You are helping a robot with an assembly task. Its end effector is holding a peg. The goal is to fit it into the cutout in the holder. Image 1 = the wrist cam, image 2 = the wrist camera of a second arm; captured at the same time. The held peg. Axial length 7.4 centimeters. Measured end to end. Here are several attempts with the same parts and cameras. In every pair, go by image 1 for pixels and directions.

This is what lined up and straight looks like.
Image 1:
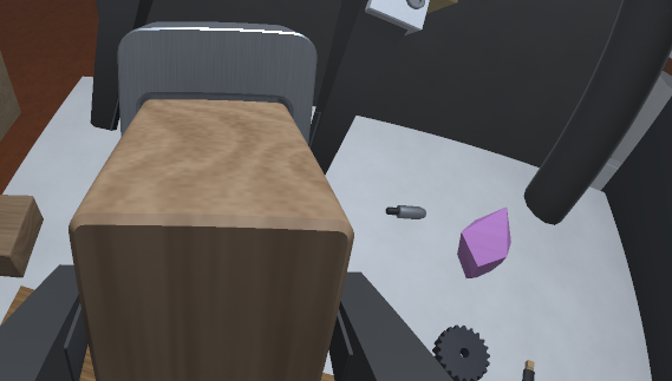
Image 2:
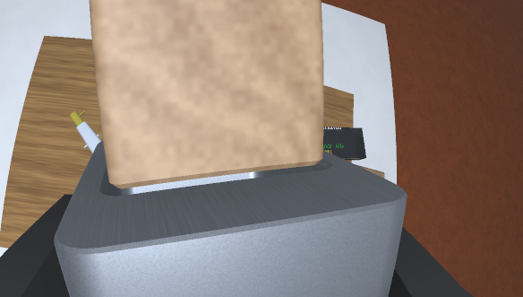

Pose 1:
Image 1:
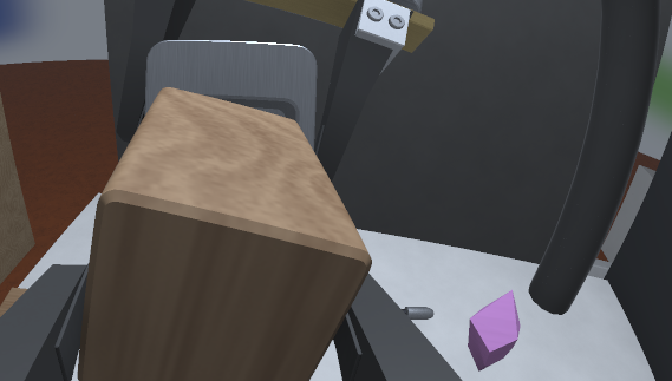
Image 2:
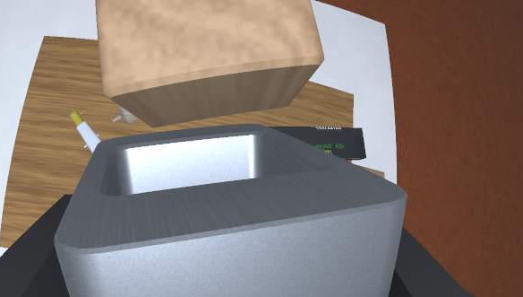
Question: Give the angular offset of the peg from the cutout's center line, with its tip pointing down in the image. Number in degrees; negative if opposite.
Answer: -19

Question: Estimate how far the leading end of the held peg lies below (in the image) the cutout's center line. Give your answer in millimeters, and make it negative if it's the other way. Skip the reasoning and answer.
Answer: +0.4

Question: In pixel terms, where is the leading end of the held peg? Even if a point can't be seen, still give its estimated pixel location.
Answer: (213, 166)

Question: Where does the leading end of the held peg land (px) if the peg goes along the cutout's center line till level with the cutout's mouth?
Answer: (214, 165)
